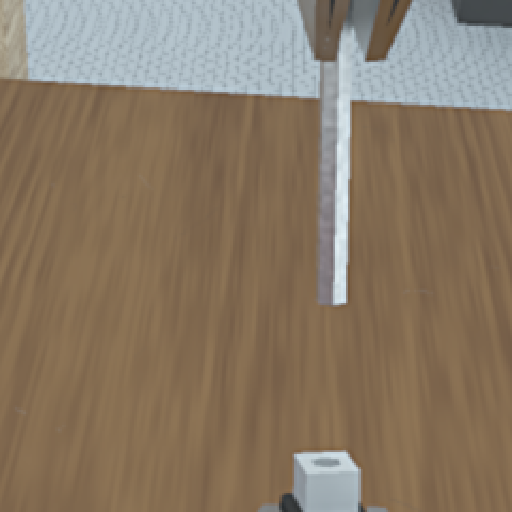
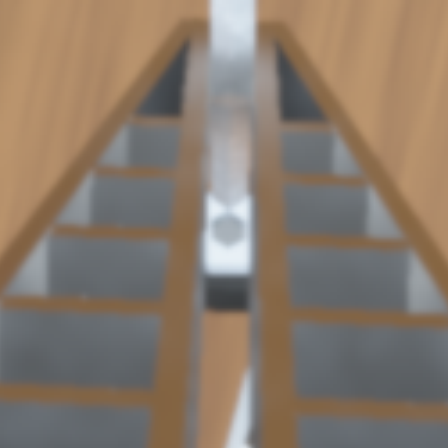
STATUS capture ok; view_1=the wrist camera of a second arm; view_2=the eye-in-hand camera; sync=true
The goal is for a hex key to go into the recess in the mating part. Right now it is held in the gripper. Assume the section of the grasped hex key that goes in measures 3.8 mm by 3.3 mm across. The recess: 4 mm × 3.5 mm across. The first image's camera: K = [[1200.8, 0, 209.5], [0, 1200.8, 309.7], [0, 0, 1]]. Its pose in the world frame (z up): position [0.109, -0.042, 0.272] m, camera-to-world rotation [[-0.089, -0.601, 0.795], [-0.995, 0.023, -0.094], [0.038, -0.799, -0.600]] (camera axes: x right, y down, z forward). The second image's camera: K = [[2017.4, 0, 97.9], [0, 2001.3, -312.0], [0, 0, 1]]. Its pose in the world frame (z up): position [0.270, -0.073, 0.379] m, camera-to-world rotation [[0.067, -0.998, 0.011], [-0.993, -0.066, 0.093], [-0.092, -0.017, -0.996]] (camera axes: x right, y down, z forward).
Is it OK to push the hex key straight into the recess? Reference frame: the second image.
Yes. It's lined up and straight, so guide it straight in.
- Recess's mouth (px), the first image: [326, 462]
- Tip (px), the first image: [330, 303]
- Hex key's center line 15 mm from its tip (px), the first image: [332, 181]
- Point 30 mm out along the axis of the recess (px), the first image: [331, 227]
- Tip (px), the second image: [229, 190]
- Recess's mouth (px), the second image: [228, 229]
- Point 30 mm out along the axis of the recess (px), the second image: [228, 169]
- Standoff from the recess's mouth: 0.0206 m
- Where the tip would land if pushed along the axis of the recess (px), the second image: [228, 230]
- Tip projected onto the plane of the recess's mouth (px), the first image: [326, 462]
